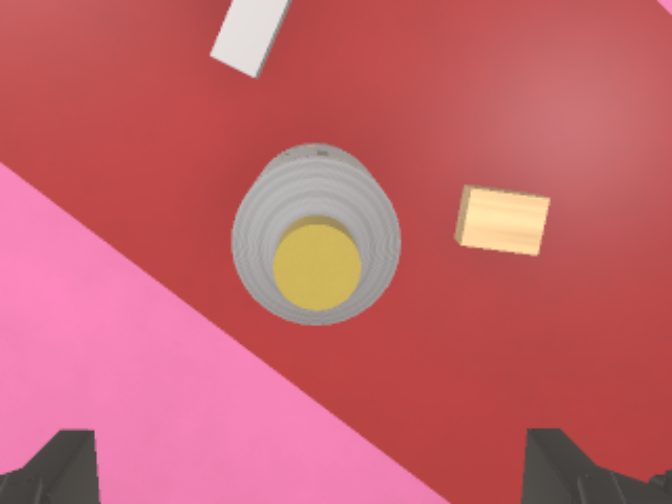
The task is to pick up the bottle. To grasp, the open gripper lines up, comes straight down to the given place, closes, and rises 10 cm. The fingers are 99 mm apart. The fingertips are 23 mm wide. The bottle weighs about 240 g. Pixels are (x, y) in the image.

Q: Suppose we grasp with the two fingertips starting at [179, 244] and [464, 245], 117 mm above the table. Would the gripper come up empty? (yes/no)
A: no
